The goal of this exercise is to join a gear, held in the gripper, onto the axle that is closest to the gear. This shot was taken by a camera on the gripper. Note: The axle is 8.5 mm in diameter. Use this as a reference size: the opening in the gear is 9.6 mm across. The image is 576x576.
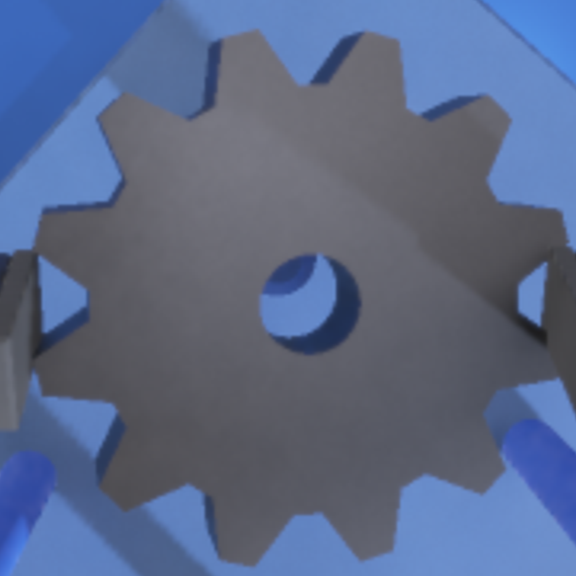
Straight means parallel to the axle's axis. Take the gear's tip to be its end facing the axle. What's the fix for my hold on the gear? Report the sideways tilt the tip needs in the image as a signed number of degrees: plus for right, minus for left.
8°

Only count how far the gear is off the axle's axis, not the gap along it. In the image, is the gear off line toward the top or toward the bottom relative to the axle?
Toward the bottom

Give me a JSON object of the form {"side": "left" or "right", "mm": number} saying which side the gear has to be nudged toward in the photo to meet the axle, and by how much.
{"side": "left", "mm": 1}
